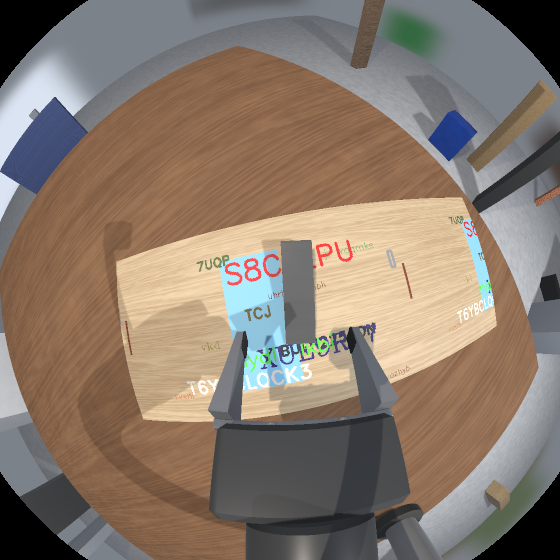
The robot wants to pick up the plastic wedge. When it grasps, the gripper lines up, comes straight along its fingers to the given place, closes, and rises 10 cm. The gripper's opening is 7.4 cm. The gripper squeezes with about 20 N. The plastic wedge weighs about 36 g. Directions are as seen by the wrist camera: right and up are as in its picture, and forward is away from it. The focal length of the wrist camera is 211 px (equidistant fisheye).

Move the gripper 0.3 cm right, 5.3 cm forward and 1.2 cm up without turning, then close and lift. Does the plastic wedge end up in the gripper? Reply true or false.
true

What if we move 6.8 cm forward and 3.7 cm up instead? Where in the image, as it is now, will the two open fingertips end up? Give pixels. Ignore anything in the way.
(256, 283) and (328, 281)

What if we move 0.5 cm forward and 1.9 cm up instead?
(247, 310) and (346, 306)

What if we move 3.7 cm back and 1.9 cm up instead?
(236, 320) and (368, 315)

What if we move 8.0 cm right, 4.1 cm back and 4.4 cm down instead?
(368, 413) and (452, 389)
